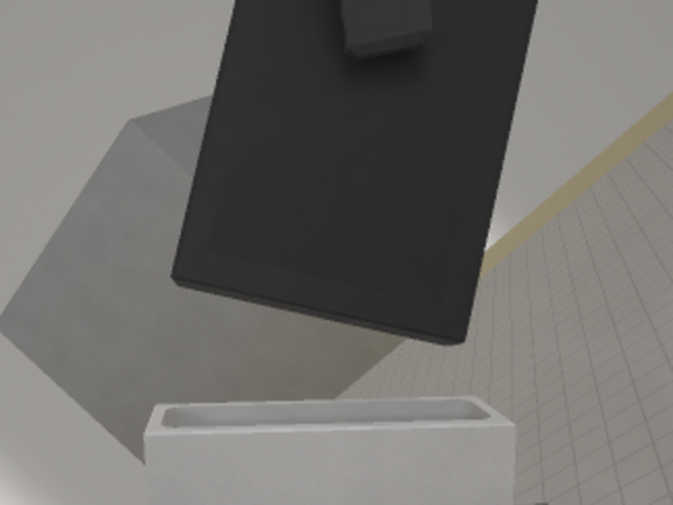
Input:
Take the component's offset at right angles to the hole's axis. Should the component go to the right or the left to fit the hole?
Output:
It should go to the right.
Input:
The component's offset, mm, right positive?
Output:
-1.2 mm
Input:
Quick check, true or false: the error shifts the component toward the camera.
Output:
False
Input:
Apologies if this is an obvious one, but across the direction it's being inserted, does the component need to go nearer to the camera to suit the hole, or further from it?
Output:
nearer
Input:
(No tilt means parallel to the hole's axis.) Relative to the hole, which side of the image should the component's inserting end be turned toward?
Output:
Right
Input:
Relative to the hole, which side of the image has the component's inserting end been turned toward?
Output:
Left
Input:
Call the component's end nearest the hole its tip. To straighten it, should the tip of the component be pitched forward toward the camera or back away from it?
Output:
The tip should be pitched back away from the camera.
